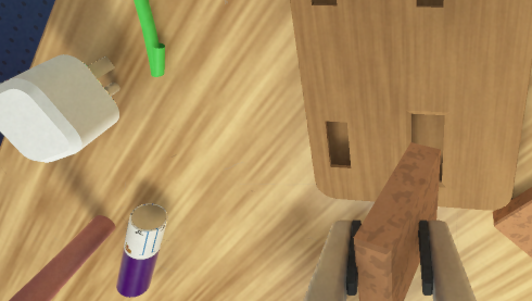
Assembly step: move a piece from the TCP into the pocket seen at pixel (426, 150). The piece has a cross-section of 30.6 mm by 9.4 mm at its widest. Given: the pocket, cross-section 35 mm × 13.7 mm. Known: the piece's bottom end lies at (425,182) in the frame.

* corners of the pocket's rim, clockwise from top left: (410,114), (444,116), (441,183), (410,181)
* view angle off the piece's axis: 46°
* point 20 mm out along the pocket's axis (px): (423,181)
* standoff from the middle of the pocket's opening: 44 mm
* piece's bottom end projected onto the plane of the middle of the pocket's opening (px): (432,111)
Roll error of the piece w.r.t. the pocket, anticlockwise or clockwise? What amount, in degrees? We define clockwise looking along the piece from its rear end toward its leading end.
clockwise, 1°
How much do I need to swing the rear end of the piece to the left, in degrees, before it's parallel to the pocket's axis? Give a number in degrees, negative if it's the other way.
-15
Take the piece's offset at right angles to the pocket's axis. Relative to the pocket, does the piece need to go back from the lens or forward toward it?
Back from the lens, 20 mm.
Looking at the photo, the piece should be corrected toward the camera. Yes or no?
No
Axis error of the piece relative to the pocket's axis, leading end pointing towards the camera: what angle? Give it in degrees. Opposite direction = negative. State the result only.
+4
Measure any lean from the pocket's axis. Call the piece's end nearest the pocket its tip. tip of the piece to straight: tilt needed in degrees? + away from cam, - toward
+4°
